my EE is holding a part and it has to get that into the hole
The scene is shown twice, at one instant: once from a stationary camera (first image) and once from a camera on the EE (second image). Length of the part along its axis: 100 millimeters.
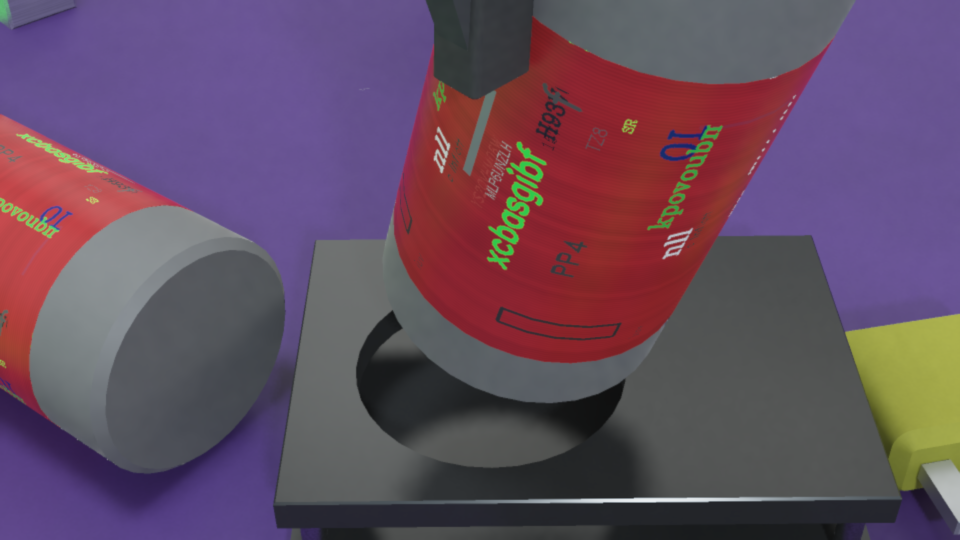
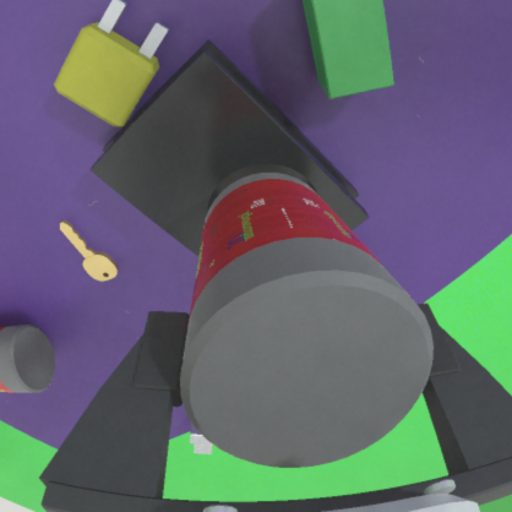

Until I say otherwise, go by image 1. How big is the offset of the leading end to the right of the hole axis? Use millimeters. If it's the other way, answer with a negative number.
6.0

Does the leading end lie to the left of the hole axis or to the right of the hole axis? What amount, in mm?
6.0 mm right

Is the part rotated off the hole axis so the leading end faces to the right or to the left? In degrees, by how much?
13° left

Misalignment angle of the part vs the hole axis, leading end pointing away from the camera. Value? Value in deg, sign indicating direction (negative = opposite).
14

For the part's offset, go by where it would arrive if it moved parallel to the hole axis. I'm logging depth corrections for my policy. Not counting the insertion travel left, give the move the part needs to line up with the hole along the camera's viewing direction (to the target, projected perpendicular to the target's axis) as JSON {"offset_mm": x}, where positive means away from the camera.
{"offset_mm": 4.8}

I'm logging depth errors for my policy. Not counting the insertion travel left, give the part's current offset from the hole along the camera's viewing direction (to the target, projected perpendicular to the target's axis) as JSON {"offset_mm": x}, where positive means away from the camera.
{"offset_mm": -4.8}
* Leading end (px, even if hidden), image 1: (522, 284)
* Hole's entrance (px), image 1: (490, 366)
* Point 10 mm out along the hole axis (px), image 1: (490, 329)
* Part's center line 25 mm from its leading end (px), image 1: (556, 198)
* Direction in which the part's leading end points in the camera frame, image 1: [-0.21, 0.58, 0.79]
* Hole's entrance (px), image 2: (264, 214)
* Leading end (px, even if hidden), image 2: (267, 233)
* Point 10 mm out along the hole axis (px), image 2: (265, 226)
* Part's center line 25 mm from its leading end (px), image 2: (273, 256)
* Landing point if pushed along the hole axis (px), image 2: (263, 200)
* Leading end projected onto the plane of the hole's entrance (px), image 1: (520, 383)

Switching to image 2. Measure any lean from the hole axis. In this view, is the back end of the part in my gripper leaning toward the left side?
No

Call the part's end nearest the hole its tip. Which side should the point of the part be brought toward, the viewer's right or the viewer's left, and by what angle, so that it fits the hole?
The viewer's right, 4°
